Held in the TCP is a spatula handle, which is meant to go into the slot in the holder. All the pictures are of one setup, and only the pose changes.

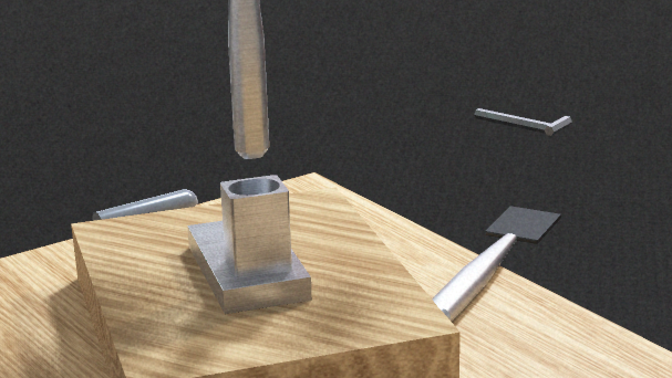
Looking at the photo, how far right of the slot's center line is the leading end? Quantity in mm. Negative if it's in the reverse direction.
0.0
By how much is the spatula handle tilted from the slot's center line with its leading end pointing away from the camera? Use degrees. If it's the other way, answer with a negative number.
0
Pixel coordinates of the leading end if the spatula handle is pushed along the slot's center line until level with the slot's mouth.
[254, 186]
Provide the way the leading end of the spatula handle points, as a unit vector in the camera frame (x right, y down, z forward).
[0.03, 0.90, 0.44]

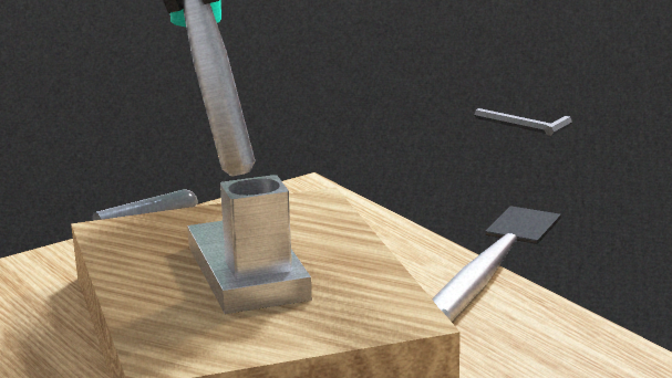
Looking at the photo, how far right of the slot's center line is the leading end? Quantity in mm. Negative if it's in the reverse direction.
-5.6
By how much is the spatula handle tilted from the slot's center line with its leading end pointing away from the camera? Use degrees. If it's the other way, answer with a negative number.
-13
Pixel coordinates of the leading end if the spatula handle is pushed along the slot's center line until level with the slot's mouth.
[241, 190]
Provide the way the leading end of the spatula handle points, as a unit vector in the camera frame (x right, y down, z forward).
[0.24, 0.94, 0.24]

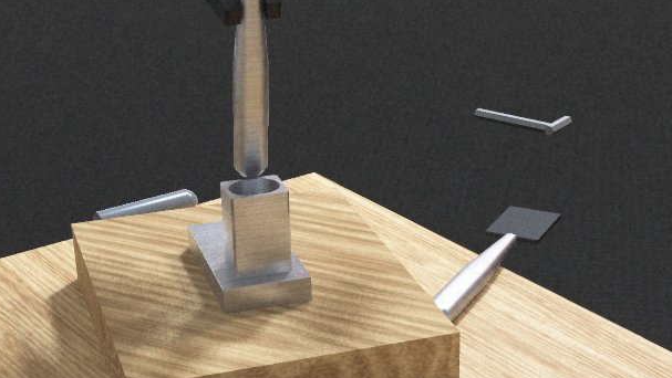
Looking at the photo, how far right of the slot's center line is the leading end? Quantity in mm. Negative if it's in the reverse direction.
-1.1
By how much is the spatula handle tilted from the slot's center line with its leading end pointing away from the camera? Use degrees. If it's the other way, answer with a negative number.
+7
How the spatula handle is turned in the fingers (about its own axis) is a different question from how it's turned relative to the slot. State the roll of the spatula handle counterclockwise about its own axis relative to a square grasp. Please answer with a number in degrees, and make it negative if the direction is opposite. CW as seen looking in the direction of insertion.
0
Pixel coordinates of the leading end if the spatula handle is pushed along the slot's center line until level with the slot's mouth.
[251, 176]
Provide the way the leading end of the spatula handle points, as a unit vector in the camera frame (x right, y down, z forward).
[-0.03, 0.84, 0.54]

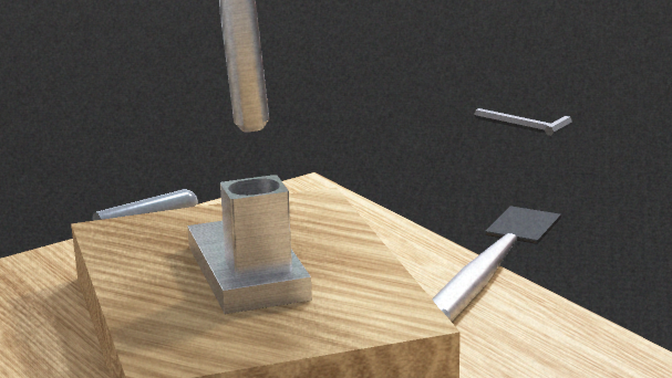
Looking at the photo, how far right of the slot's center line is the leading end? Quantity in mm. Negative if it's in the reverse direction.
+0.7
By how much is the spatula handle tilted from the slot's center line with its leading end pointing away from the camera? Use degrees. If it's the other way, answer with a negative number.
-1
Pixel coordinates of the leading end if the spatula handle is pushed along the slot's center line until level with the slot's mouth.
[255, 188]
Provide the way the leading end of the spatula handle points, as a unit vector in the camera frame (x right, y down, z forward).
[0.09, 0.90, 0.42]
